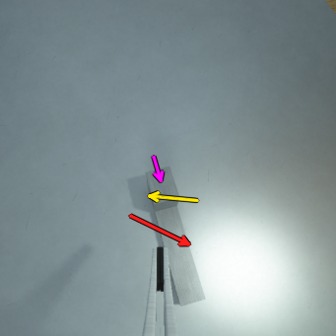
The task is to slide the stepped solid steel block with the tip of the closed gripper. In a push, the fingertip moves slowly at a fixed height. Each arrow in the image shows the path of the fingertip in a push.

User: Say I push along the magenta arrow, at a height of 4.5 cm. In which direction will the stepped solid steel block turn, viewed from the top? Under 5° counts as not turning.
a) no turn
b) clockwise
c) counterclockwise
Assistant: a
